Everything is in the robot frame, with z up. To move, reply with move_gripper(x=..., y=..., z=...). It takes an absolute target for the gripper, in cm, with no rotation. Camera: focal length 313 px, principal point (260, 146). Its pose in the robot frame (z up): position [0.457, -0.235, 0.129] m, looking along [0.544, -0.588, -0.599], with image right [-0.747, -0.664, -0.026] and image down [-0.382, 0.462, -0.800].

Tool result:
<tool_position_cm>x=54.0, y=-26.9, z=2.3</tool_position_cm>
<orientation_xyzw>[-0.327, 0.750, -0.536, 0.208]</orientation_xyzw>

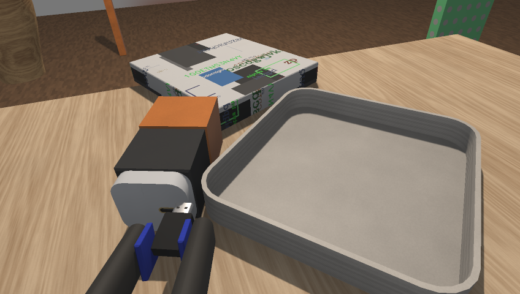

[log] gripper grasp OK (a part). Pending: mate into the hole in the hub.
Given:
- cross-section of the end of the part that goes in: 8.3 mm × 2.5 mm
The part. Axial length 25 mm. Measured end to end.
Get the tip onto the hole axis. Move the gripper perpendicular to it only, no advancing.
move_gripper(x=54.8, y=-26.3, z=1.6)

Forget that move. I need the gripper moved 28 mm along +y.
move_gripper(x=54.0, y=-24.1, z=2.3)
